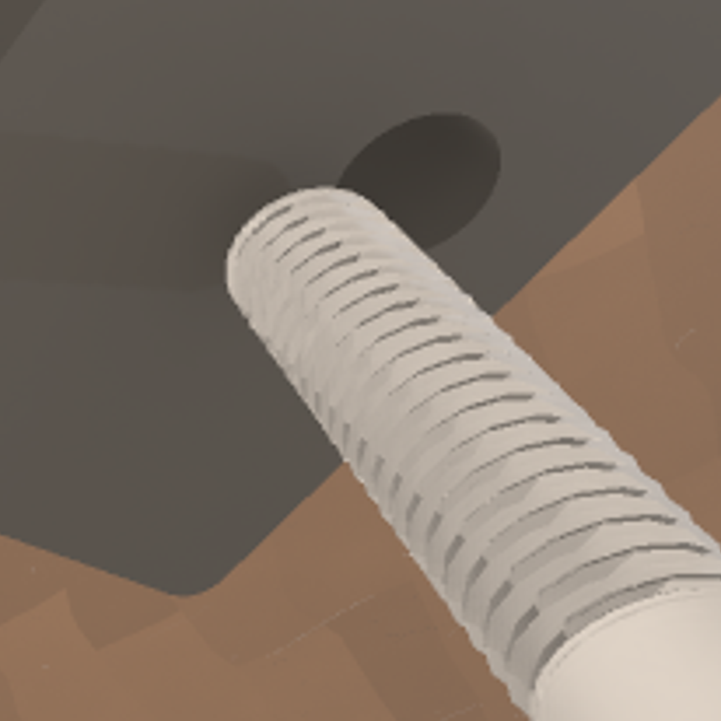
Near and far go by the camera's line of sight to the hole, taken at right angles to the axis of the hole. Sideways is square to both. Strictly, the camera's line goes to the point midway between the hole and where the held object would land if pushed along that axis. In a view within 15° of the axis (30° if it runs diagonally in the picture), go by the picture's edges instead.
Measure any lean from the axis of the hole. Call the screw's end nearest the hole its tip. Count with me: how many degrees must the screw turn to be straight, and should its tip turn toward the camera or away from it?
6 degrees, toward the camera.
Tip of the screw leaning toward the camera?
No
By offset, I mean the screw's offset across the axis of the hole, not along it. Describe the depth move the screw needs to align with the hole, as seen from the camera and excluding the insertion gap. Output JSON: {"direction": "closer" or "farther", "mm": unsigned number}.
{"direction": "farther", "mm": 7}
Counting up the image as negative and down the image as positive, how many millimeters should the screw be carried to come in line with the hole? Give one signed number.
-12 mm
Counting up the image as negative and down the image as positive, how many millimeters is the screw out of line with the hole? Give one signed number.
+12 mm
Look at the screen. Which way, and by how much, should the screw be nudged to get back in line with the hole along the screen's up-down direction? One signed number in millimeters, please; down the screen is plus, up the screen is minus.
-12 mm
